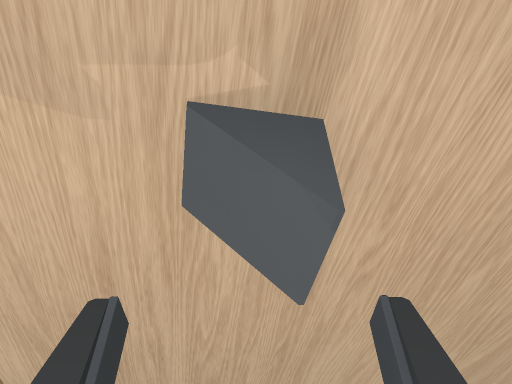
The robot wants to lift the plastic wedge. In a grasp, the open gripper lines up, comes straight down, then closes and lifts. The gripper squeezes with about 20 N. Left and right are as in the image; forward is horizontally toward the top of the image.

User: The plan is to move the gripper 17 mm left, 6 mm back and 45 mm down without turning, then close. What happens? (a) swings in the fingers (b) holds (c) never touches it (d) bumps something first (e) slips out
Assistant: d

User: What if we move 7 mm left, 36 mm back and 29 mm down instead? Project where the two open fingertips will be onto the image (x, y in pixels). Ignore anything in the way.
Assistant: [143, 292] and [318, 291]
